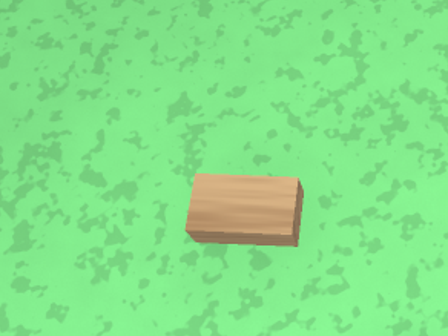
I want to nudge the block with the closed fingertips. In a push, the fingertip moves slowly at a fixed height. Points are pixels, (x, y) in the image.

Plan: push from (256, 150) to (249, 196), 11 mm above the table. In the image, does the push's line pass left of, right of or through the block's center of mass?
Through it

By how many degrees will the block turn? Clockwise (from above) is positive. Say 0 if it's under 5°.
0
